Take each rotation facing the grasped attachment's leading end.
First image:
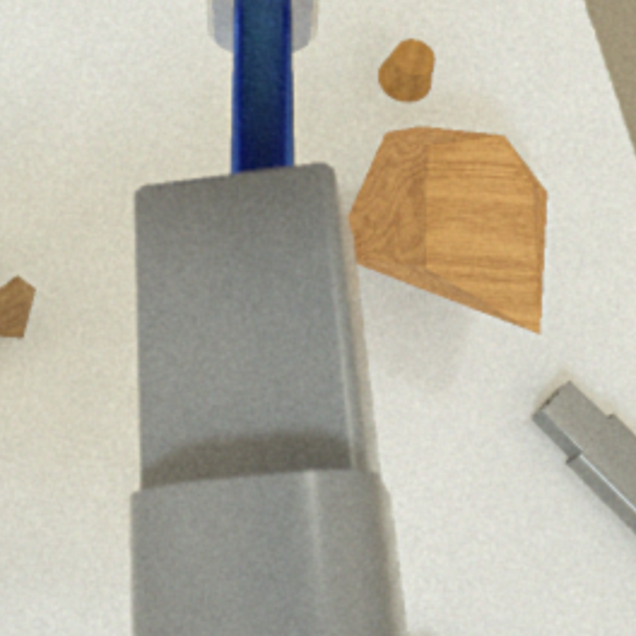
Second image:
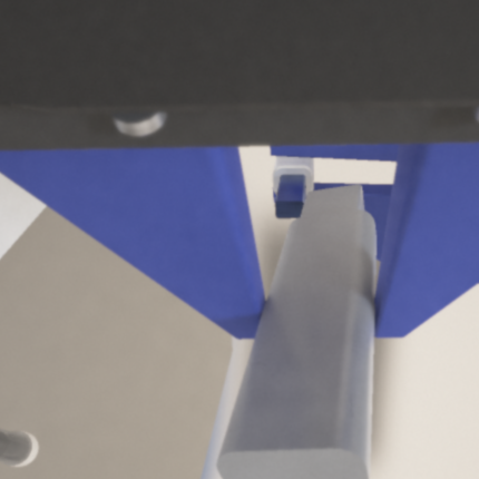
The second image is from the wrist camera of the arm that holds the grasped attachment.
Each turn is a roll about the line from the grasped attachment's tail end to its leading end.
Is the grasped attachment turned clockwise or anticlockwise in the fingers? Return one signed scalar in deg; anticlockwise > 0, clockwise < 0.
-10
